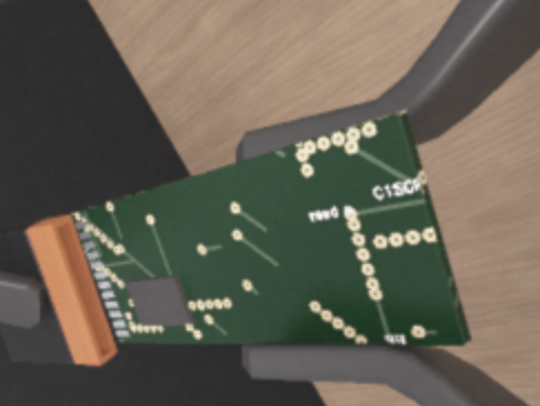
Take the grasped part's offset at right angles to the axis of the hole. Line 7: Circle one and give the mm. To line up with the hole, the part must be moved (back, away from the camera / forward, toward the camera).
Back, away from the camera, 3.0 mm
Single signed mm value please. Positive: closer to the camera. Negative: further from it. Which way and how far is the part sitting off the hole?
3.0
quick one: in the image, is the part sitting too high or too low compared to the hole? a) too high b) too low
a
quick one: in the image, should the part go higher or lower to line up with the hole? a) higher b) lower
b
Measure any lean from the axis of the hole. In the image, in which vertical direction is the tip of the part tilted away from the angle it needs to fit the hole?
Down
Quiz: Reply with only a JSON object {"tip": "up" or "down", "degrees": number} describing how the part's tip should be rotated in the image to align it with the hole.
{"tip": "up", "degrees": 2}
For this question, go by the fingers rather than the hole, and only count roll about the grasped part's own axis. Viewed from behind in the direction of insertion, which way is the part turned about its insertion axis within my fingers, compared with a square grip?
Anticlockwise
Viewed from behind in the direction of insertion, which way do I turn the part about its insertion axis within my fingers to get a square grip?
Clockwise
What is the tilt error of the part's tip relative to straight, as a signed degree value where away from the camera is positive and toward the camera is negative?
+14°
